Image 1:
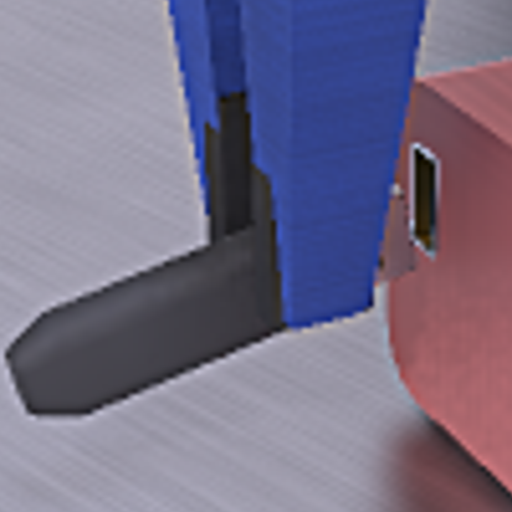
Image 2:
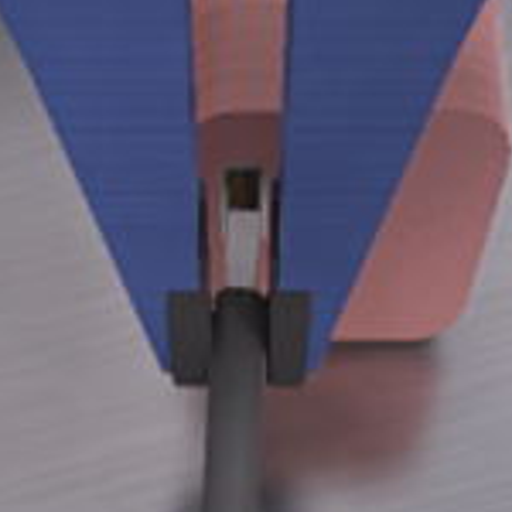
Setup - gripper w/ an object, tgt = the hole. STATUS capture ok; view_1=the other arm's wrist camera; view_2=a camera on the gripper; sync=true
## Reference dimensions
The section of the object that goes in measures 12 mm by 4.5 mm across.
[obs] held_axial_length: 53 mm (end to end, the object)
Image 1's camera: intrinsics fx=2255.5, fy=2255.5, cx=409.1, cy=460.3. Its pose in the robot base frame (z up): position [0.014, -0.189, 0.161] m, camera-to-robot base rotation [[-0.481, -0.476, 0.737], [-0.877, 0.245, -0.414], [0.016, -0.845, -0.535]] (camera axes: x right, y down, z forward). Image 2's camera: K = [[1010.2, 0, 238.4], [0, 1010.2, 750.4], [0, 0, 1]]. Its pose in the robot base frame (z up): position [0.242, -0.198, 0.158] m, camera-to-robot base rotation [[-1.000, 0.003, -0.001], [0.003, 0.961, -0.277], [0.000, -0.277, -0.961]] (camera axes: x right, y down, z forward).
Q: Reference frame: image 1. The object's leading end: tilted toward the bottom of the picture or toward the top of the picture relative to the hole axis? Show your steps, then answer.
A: Leading end at (404, 222)
50 mm back along its center line: (42, 373)
If it were straight, that would be at (34, 307)
The difference has a component of 67.6 px toward the bottom of the picture
At about 8.32 px/mm, that's 67.6 / 8.32 = 8.1 mm
Its tail end leans asin(8.1 / 50) = 9° that way, so its leading end points toward the top of the picture
Answer: up
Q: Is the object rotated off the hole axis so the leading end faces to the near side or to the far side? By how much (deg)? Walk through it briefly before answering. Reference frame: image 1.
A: If it were straight, the object would be seen about 64° from end-on
It's seen about 73° from end-on
Its tail end leans 73 - 64 = 9° to the far side, so its leading end points to the near side
Answer: near side, 9°
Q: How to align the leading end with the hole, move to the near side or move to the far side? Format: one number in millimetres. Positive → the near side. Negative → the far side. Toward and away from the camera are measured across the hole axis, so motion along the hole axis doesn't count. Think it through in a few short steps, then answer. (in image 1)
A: Image 1: leading end at (404, 222), hole at (424, 200)
Image 2: leading end at (244, 233), hole at (243, 204)
Let g be the gap along the axis, d the offset away from image 1's camera, and s the offset downward in image 1
s ≈ 2.1 mm
In image 1 it looks 3.2 mm out along the axis: 0.9 g + 0.45 d = 3.2
In image 2 it looks 0.1 mm across the axis (right is positive): -0.88 d + 0.48 s = 0.1
Solving: g = 3.0 mm, d = 1.0 mm
Answer: 1.0
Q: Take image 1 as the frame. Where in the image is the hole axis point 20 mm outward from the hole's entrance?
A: (284, 232)
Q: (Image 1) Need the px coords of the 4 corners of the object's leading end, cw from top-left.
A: (388, 175), (403, 189), (419, 268), (404, 253)
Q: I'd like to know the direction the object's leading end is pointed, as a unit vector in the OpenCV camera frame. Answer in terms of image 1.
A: [0.88, -0.40, 0.25]
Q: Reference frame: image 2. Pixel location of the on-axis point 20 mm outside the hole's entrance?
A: (244, 316)
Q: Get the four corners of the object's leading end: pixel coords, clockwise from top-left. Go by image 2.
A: (229, 208), (260, 210), (259, 255), (230, 254)
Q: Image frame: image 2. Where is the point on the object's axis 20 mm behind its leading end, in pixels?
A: (237, 361)
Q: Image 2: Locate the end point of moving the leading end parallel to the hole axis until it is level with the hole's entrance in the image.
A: (244, 216)
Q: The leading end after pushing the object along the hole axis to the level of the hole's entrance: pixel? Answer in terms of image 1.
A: (424, 217)
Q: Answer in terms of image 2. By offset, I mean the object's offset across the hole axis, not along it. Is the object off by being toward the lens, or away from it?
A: Away from the lens, 2.4 mm.
